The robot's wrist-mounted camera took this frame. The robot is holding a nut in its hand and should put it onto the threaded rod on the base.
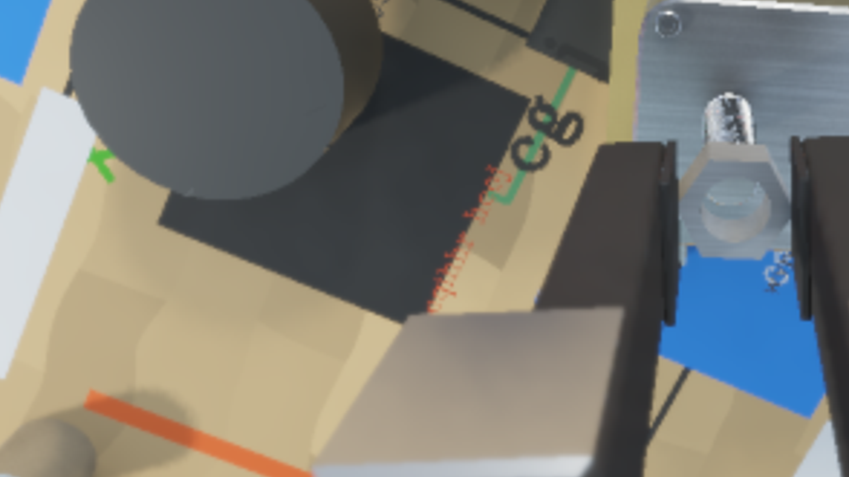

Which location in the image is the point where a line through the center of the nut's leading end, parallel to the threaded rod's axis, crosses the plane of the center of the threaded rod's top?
[732, 167]
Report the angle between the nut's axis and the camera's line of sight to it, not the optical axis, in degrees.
22 degrees
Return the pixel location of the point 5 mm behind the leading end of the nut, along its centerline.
[734, 201]
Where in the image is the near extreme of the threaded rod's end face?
[729, 154]
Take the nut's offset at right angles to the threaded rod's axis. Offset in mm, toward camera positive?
2.4 mm
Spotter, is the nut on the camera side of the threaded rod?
Yes
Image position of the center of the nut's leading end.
[732, 189]
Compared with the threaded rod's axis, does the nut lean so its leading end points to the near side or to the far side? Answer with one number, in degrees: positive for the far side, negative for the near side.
3
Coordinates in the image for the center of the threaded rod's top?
[729, 180]
